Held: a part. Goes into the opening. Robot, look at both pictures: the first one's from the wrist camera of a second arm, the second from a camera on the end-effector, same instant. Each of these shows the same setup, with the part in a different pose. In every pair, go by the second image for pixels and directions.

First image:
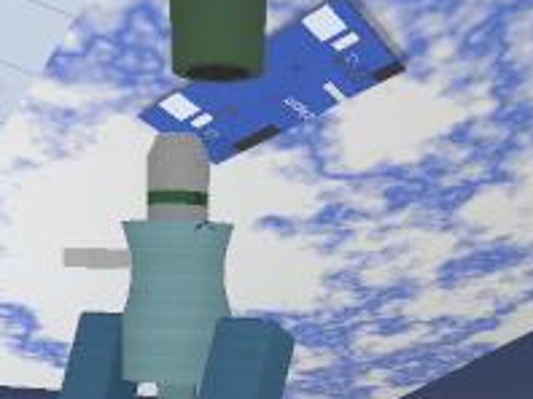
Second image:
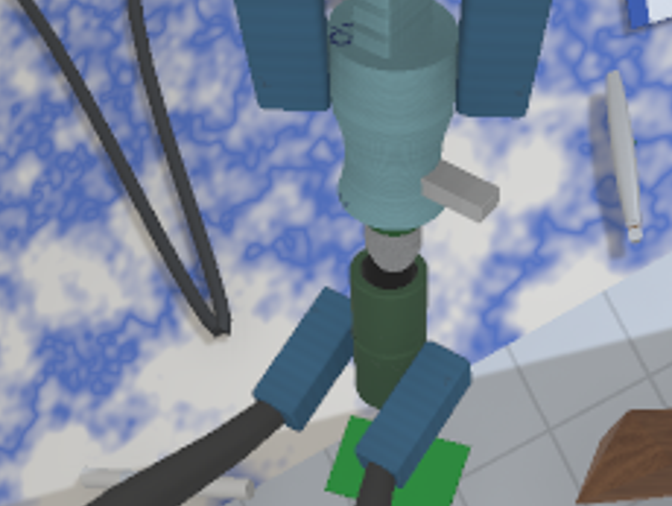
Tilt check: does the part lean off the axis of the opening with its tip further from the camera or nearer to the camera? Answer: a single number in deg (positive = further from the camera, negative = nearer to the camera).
1

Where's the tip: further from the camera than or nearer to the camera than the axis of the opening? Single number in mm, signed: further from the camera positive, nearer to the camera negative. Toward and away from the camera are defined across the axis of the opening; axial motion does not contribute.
-9

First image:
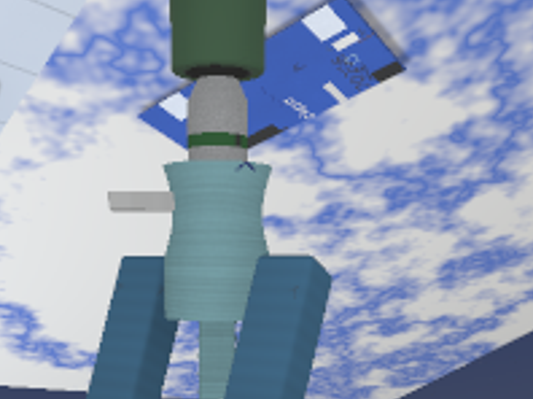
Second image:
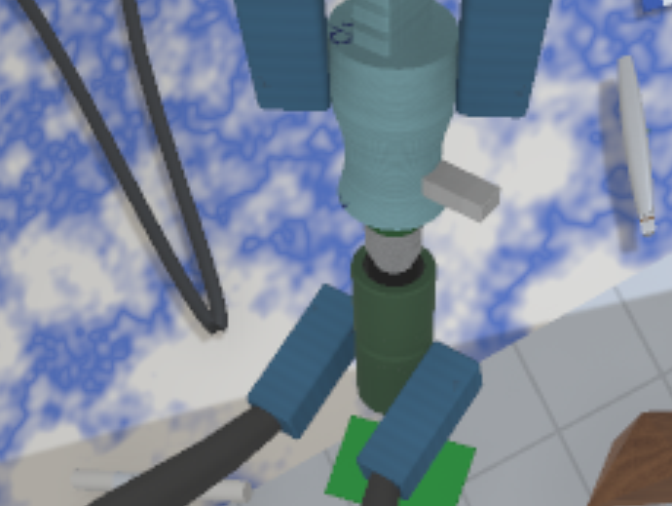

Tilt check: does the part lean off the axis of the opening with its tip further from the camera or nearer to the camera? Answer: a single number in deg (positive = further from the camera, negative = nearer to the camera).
0

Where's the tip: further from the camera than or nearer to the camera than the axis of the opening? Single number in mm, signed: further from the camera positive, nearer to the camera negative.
0

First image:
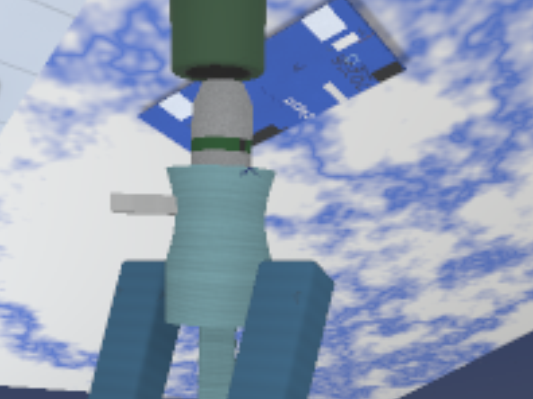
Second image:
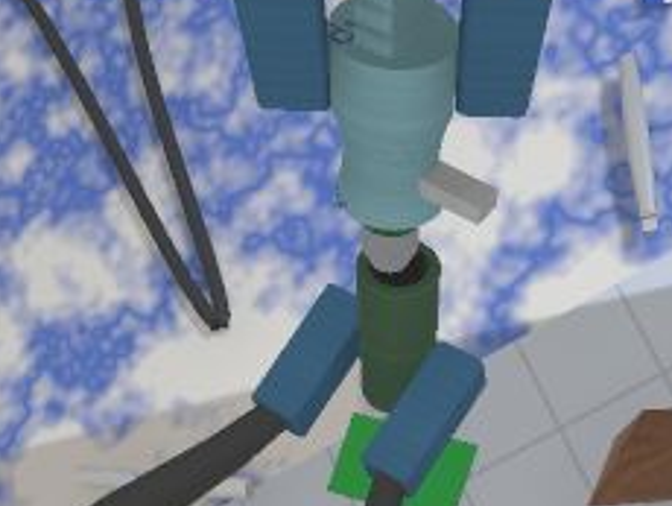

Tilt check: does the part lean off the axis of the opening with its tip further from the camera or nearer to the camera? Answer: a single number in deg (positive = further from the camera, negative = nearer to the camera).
0

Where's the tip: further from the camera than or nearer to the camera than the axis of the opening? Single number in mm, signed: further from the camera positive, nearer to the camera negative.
-1

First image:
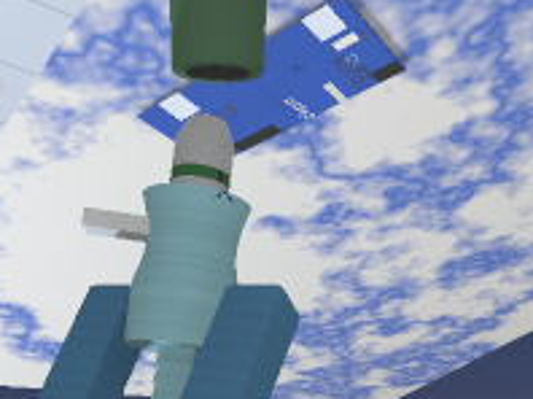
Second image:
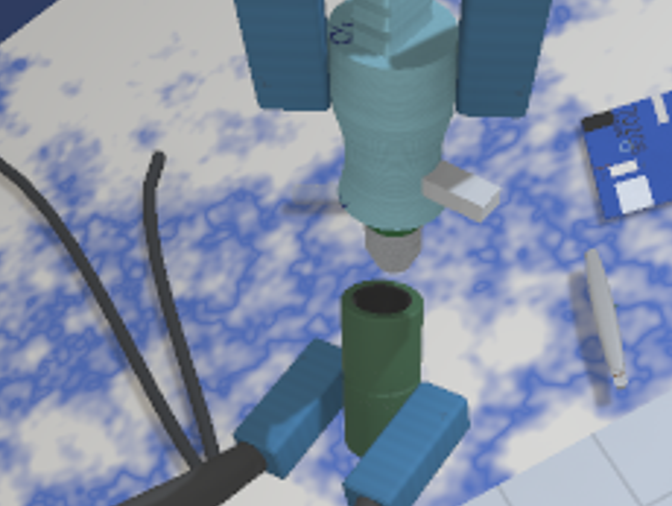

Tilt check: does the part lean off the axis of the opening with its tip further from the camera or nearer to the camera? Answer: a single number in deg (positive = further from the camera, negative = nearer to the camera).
15

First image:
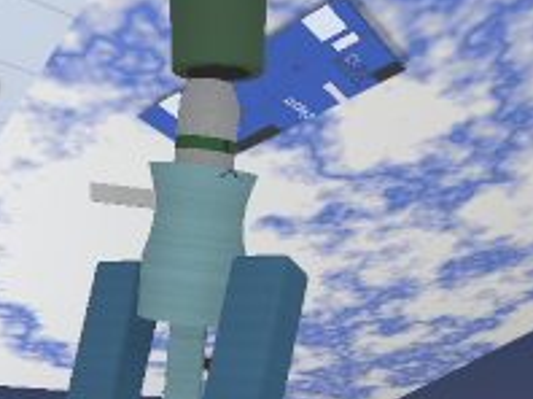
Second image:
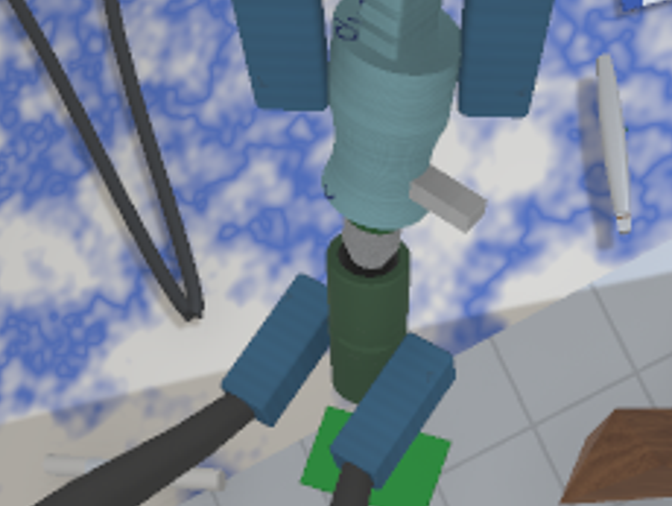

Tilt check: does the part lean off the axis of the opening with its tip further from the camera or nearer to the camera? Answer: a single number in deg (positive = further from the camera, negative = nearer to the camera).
1

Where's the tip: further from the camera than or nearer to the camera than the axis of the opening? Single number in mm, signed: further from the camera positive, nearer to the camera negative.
-2

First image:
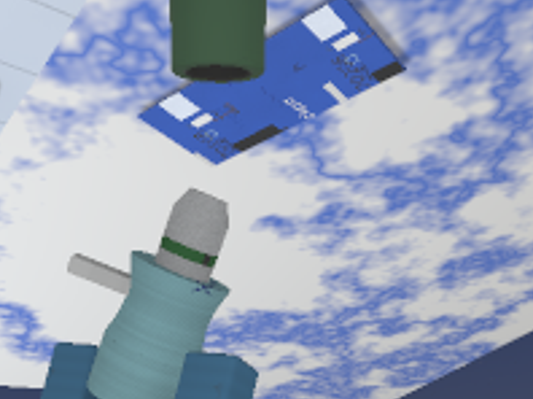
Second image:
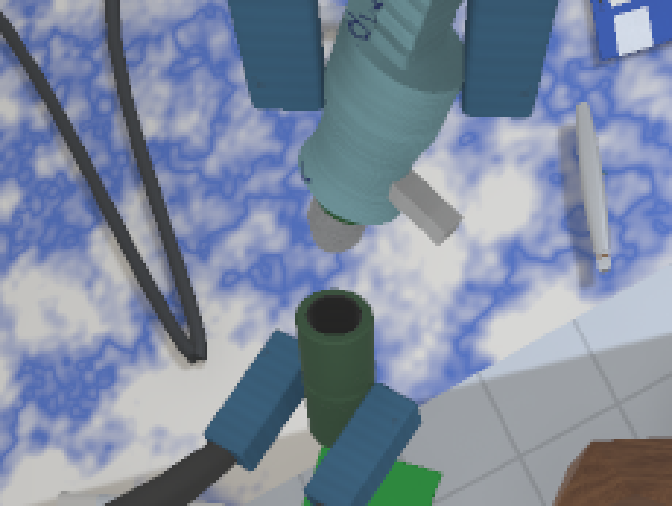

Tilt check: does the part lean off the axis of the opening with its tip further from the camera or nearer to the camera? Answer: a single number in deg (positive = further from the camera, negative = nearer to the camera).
9

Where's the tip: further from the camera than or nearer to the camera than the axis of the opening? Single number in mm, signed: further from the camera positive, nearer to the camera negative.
-2
